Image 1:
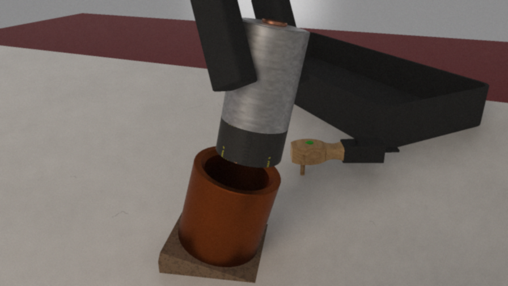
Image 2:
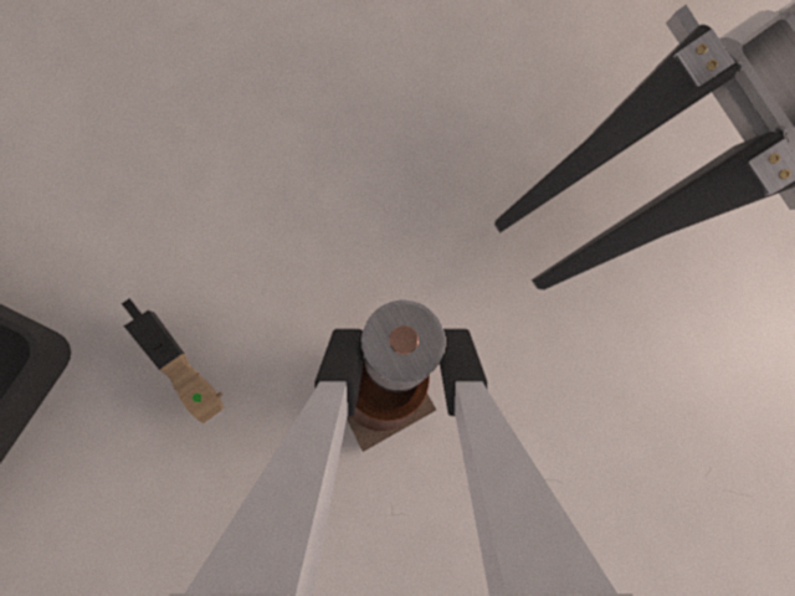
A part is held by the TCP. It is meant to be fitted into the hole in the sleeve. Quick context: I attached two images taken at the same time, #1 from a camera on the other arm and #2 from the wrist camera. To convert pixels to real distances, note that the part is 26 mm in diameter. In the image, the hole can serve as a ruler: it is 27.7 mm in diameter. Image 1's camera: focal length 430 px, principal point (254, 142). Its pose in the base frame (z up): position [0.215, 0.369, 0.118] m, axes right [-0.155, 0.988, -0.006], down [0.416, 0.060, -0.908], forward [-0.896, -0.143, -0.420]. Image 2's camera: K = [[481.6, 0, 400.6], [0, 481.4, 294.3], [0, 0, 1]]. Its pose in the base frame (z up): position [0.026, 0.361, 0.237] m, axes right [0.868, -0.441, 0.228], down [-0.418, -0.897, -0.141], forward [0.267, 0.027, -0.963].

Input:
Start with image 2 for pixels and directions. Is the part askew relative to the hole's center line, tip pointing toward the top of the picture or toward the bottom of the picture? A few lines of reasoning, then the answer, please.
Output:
Tip at (396, 359)
50 mm back along its center line: (403, 340)
If it were straight, that would be at (412, 320)
The difference has a component of 19.6 px toward the bottom of the picture
At about 3.07 px/mm, that's 19.6 / 3.07 = 6.4 mm
Its back end leans asin(6.4 / 50) = 7° that way, so its tip points toward the top of the picture
Final answer: up
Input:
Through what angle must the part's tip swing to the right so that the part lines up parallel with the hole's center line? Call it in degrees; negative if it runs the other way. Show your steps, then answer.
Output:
Tip at (396, 359)
50 mm back along its center line: (403, 340)
If it were straight, that would be at (412, 320)
The difference has a component of 8.5 px to the left
At about 3.19 px/mm, that's 8.5 / 3.19 = 2.7 mm
Its back end leans asin(2.7 / 50) = 3° that way, so its tip points to the right
Final answer: -3
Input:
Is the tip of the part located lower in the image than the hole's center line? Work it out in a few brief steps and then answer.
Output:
Tip at (396, 359), hole at (387, 376)
Gap along the axis ≈ 10.5 mm
Pushed straight in, it lands at (394, 365)
Its miss has a component of 10.9 px toward the top of the picture
Scale that way ≈ 2.31 px/mm
Offset = 10.9 / 2.31 = 4.7 mm
Final answer: no
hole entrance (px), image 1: (238, 168)
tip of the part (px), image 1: (248, 154)
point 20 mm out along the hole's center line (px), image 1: (250, 125)
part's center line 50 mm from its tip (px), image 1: (274, 24)
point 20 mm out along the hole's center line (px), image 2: (391, 365)
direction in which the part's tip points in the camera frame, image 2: [-0.05, 0.25, 0.97]
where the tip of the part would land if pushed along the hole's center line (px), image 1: (242, 176)
